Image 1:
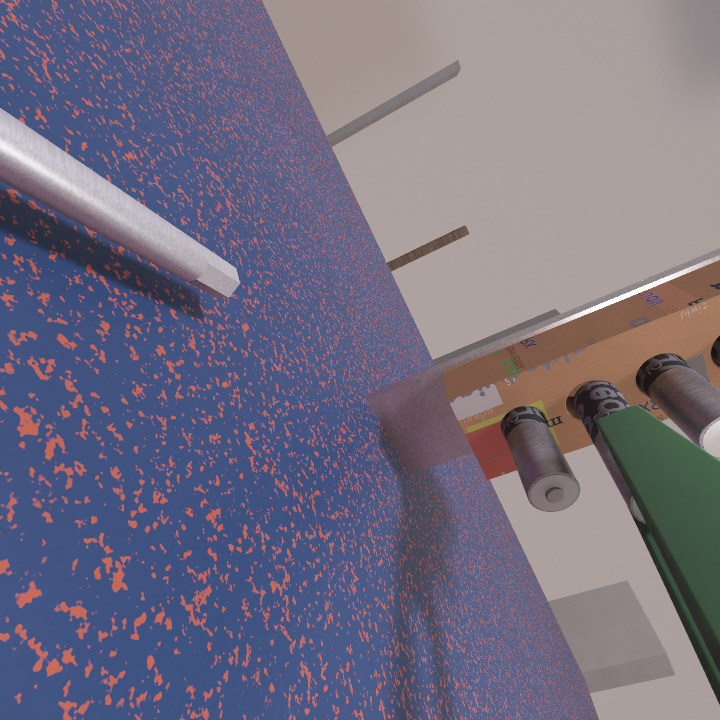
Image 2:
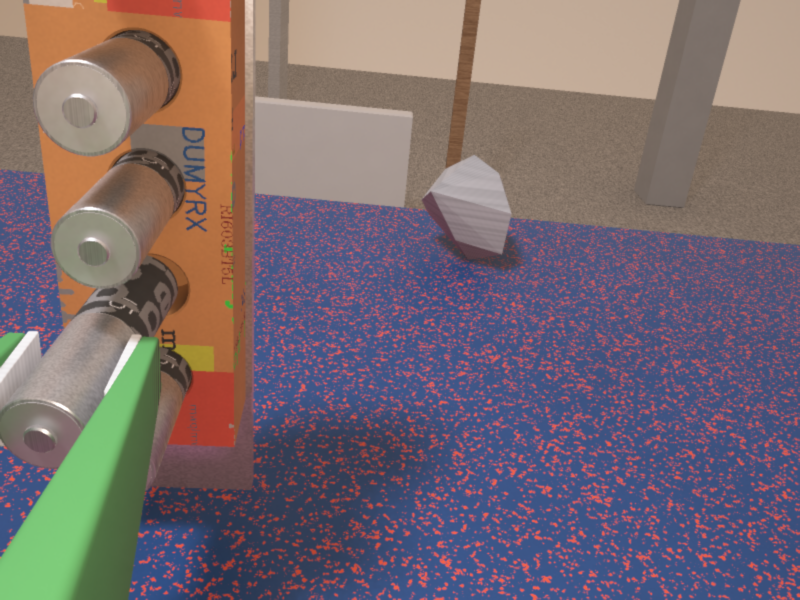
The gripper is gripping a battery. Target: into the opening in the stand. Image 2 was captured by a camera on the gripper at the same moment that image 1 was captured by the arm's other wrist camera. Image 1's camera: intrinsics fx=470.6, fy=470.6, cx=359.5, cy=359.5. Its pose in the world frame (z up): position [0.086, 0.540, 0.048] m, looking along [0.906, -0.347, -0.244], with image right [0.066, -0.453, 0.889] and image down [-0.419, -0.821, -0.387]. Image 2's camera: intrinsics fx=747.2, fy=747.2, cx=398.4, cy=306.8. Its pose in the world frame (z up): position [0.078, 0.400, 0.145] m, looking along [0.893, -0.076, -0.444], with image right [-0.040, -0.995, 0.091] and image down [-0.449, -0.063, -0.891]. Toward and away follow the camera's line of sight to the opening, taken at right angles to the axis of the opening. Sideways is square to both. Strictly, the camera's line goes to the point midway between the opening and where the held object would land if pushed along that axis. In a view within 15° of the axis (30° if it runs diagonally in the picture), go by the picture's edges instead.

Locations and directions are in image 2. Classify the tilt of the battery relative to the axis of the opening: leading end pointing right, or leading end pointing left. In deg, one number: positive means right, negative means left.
+2

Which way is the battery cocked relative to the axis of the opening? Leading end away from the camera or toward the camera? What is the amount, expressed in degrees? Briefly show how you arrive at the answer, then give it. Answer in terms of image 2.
Leading end at (144, 283)
50 mm back along its center line: (42, 436)
If it were straight, that would be at (63, 420)
The difference has a component of 23.9 px away from the camera
At about 5.21 px/mm, that's 23.9 / 5.21 = 4.6 mm
Its tail end leans asin(4.6 / 50) = 5° that way, so its leading end points toward the camera
Final answer: Toward, 5°

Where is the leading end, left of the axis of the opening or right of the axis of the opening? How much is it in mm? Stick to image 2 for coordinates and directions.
Left, 1.8 mm
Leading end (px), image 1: (596, 399)
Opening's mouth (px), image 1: (589, 401)
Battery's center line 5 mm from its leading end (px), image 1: (601, 407)
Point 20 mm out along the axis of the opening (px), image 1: (616, 436)
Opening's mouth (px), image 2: (152, 287)
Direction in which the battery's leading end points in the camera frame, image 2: [0.02, -0.50, 0.86]
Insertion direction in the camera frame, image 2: [-0.05, -0.45, 0.89]
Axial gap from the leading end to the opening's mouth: 1.8 mm
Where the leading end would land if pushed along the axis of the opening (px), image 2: (146, 279)
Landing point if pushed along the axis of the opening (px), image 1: (594, 397)
